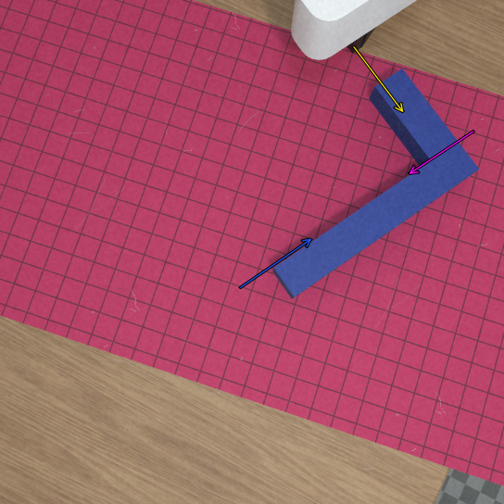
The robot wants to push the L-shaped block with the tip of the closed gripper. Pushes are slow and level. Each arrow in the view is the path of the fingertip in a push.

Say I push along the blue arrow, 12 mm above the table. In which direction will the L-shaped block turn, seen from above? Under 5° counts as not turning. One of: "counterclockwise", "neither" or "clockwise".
neither
